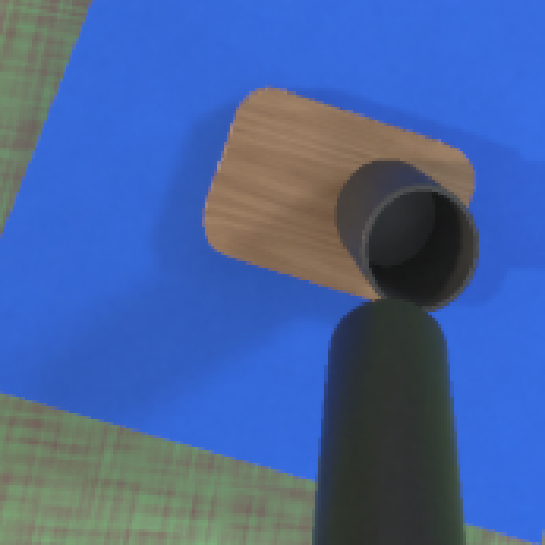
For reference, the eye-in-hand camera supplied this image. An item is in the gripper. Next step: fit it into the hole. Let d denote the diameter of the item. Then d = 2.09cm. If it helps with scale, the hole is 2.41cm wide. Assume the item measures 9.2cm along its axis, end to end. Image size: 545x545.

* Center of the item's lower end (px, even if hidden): (388, 348)
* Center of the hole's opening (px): (421, 248)
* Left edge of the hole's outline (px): (367, 250)
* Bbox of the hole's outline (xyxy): [367, 190, 474, 307]
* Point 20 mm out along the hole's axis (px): (443, 271)
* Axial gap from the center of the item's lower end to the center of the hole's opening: 44.9 mm
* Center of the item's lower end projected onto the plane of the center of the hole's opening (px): (348, 282)
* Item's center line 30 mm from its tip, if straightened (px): (426, 413)
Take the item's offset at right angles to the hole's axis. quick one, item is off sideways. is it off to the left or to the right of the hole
to the left
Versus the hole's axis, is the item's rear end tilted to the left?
Yes
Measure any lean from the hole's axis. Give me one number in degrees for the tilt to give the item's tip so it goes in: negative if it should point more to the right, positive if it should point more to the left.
+10°
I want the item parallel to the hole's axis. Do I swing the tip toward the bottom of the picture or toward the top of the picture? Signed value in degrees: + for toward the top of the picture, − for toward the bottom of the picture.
-17
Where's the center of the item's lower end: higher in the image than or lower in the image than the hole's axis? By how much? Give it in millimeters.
Lower, 6.2 mm
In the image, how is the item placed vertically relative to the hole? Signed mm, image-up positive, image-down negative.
-6.2 mm
